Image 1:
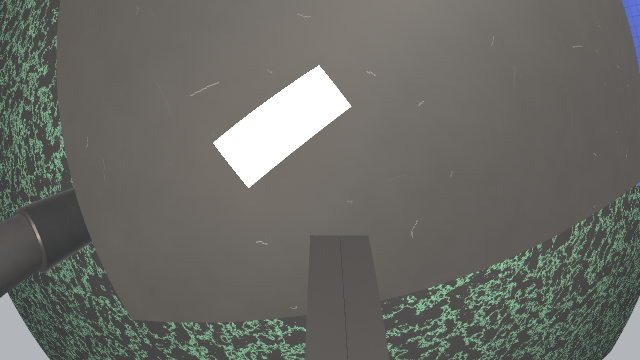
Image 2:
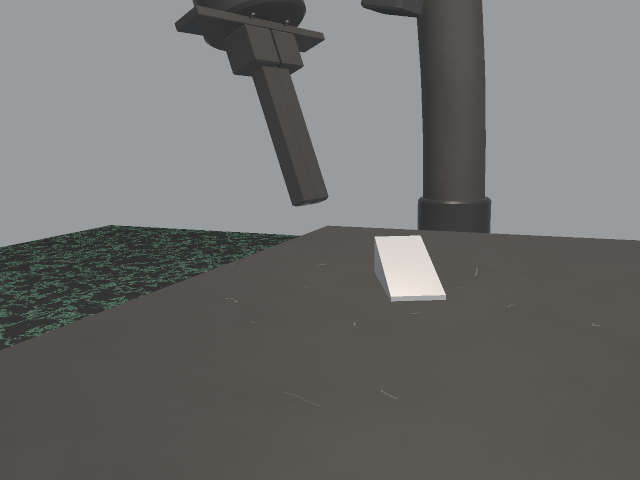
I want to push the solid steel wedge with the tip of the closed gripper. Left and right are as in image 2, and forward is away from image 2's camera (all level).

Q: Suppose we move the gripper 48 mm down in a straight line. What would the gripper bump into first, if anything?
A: Nothing
